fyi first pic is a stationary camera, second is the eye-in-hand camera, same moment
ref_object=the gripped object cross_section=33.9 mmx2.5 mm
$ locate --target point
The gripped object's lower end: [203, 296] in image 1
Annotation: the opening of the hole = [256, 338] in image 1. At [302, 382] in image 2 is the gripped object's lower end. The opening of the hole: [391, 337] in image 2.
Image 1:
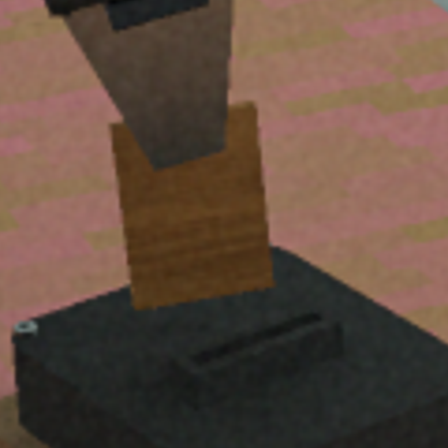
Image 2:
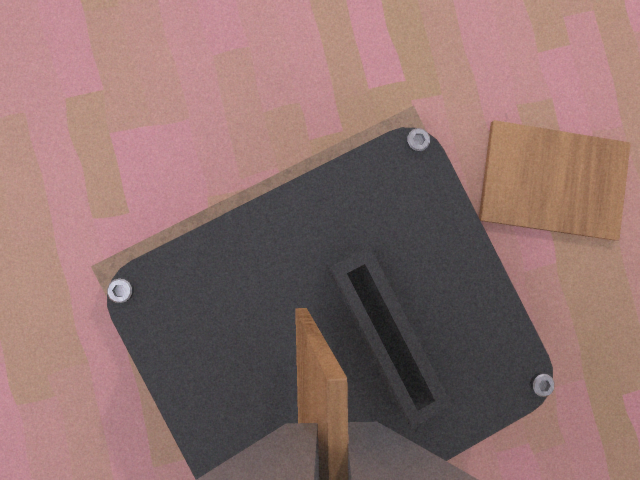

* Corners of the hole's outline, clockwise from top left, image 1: [186, 357], [312, 311], [324, 318], [198, 365]
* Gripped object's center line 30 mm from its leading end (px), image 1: [191, 186]
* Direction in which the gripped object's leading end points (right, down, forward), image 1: [0.07, 0.80, 0.60]
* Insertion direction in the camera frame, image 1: [0.02, 0.84, 0.54]
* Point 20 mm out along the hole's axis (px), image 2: [413, 355]
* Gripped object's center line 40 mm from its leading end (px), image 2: [329, 475]
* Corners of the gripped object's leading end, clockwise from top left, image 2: [295, 308], [306, 307], [309, 454], [298, 456]
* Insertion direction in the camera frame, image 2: [-0.08, 0.02, 1.00]
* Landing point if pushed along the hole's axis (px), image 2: [302, 380]
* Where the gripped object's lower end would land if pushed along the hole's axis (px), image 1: [204, 301]

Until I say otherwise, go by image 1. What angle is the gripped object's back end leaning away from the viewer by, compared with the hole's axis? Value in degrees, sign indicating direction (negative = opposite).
-4

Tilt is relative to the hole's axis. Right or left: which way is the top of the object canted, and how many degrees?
Left, 3 degrees

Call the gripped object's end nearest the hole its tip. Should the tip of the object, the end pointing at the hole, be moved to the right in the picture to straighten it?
No

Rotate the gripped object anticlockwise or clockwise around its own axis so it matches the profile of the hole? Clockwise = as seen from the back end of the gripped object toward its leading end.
Anticlockwise

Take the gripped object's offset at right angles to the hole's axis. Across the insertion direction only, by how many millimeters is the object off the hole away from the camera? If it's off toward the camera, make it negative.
+19.4 mm

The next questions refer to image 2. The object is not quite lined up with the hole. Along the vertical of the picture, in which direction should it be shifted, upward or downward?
Upward

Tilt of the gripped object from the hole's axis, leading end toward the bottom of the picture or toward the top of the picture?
Up
